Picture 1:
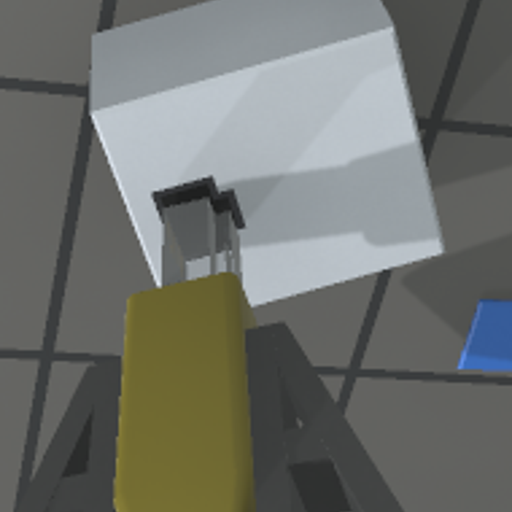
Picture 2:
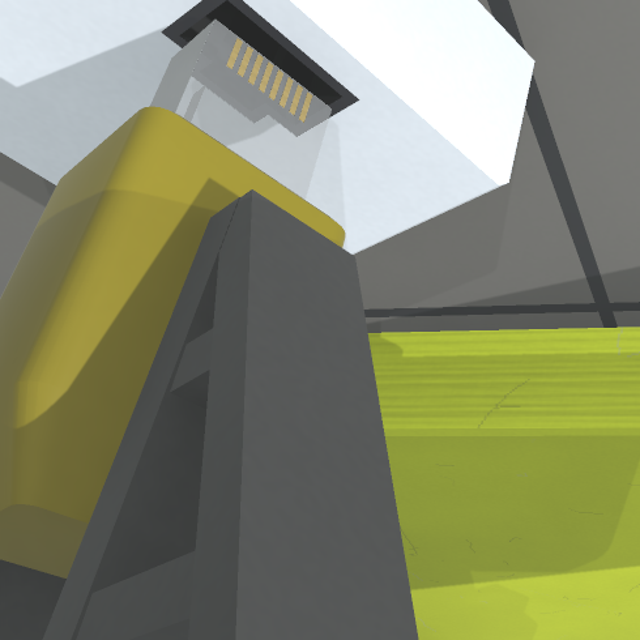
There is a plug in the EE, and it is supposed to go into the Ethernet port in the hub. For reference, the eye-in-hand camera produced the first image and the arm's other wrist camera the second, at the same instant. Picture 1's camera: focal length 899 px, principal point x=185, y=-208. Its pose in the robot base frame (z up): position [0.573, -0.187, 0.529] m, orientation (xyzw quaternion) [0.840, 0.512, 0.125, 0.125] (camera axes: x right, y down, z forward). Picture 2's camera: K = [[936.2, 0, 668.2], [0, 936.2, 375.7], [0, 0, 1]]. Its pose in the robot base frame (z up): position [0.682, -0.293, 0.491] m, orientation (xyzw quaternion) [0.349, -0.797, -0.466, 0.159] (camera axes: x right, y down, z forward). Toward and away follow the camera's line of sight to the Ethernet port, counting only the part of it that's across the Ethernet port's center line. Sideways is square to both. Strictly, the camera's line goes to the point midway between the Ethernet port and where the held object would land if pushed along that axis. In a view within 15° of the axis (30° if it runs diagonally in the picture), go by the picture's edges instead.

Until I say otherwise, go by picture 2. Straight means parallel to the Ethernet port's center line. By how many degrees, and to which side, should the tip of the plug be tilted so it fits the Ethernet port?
2° to the right

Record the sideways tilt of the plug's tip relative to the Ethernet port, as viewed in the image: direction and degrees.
Left, 2°

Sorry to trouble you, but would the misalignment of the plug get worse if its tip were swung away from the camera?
Yes

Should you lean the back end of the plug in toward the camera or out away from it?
away

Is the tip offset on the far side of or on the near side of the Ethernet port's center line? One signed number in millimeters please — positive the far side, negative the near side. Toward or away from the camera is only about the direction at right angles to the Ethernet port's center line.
0

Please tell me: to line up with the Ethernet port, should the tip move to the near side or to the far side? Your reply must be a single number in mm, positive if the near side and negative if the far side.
0

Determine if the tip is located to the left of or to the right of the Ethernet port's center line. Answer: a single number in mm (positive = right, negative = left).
0
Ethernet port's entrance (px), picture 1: x=194, y=220
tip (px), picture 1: x=197, y=231
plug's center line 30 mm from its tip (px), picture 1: x=201, y=447
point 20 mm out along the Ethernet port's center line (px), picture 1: x=209, y=346
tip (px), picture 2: x=254, y=82
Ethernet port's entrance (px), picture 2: x=263, y=66
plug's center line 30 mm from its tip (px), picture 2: x=151, y=361
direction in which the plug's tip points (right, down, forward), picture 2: [0.00, -0.83, 0.55]
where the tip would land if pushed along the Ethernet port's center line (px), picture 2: x=261, y=67
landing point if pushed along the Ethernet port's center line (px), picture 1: x=196, y=220
